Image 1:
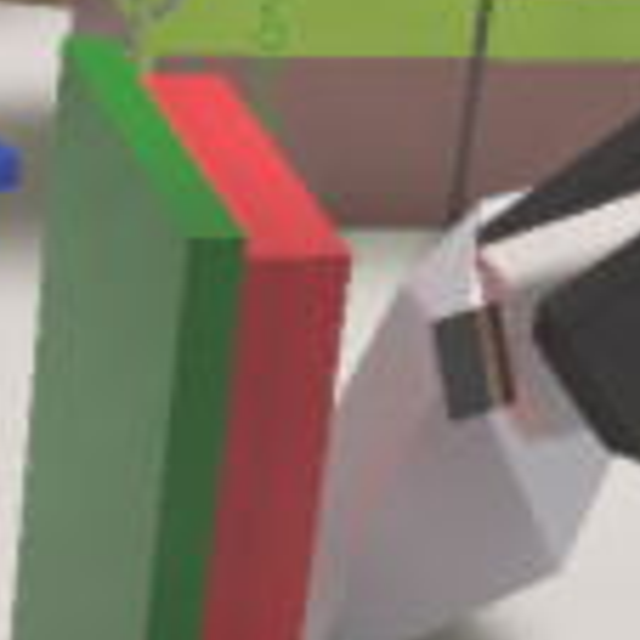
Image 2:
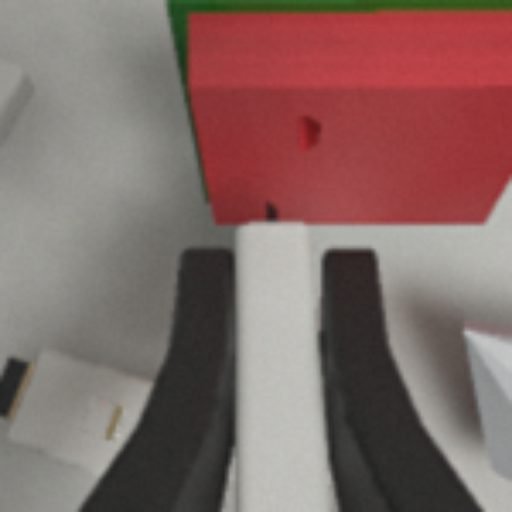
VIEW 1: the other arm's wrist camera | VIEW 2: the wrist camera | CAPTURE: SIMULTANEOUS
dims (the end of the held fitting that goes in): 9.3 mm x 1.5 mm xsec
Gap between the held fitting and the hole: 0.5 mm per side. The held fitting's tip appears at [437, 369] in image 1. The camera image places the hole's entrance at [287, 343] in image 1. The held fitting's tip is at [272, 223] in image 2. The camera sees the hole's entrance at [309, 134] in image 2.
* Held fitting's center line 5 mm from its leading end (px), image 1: [497, 350]
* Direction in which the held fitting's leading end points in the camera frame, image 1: [-0.95, 0.30, 0.00]
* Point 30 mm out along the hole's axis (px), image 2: [312, 380]
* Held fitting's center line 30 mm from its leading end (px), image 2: [280, 459]
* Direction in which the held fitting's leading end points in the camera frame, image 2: [-0.03, -0.84, 0.54]
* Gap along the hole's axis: 11.1 mm
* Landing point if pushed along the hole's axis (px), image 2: [271, 135]
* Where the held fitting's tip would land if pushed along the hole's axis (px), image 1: [301, 371]
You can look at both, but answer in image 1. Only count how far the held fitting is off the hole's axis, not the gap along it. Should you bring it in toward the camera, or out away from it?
Out away from it
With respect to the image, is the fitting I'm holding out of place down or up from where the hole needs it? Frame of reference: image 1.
down
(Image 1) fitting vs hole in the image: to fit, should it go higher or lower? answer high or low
high
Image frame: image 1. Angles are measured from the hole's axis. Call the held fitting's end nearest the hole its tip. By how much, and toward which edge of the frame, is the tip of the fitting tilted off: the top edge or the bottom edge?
17° toward the bottom edge
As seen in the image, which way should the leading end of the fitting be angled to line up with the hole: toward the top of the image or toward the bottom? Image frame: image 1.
top
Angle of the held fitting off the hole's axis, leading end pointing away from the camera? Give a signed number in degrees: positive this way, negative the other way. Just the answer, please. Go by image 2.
17
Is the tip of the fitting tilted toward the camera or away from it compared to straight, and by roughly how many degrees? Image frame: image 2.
Away from the camera, 17°
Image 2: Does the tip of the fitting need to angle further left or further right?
Further right
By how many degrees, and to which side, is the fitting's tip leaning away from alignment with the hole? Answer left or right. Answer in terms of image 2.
2 degrees, left
